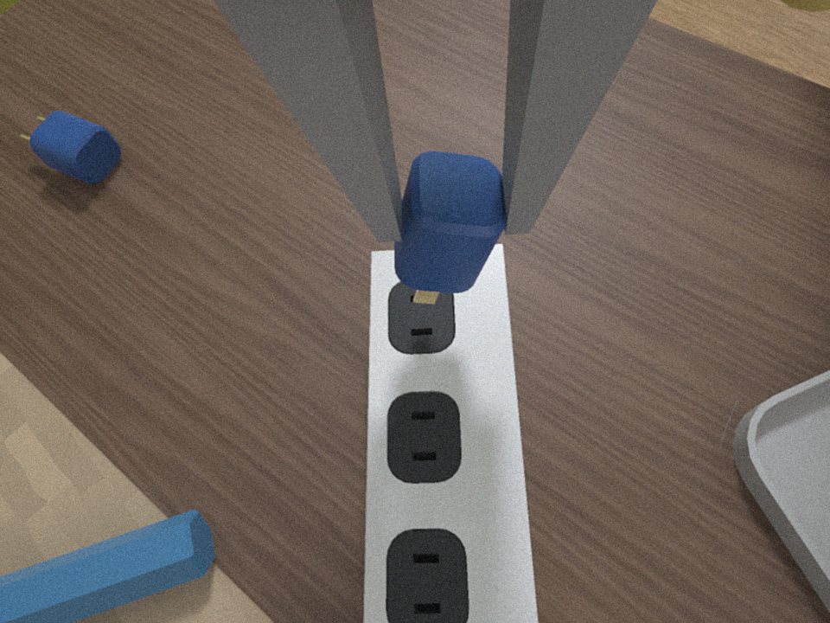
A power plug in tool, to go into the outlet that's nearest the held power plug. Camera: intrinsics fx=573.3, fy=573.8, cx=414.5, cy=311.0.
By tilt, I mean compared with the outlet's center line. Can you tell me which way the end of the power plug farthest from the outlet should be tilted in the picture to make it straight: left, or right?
Left

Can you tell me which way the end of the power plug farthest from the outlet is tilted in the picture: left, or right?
Right

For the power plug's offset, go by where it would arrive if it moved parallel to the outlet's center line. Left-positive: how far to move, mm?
2.4 mm

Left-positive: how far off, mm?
-2.4 mm

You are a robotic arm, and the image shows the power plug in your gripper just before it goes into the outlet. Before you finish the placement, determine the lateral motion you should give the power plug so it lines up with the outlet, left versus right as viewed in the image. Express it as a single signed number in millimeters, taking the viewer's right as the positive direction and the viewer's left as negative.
-2.4 mm

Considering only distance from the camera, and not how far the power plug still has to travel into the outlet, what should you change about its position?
Move it closer to the camera
